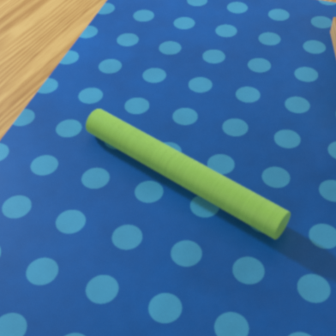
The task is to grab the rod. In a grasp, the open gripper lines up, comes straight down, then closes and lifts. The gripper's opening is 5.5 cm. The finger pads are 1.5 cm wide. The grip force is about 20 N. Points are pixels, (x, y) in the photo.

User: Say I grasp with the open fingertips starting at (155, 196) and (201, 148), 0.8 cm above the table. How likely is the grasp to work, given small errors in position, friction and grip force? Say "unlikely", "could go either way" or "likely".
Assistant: likely
